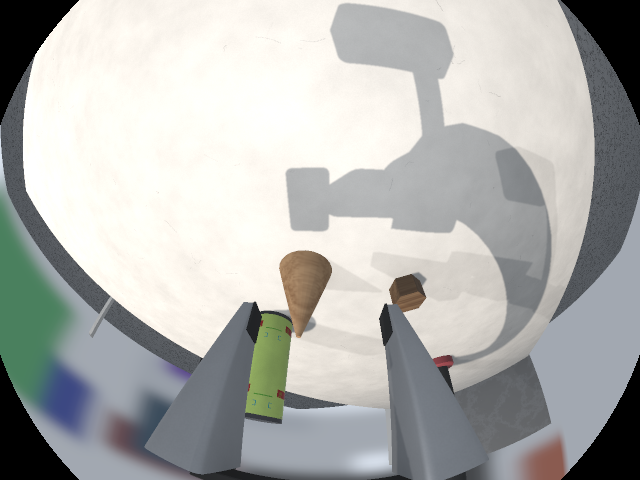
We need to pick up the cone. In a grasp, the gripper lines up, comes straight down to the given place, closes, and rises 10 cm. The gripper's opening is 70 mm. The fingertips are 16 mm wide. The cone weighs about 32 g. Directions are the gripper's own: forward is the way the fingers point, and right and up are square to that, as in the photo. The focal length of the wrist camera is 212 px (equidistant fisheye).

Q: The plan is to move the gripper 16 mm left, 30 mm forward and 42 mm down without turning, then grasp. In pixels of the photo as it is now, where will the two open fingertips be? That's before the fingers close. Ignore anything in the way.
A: (260, 307) and (345, 310)

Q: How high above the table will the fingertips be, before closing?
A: 49 mm

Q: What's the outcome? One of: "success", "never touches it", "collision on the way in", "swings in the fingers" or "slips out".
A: success
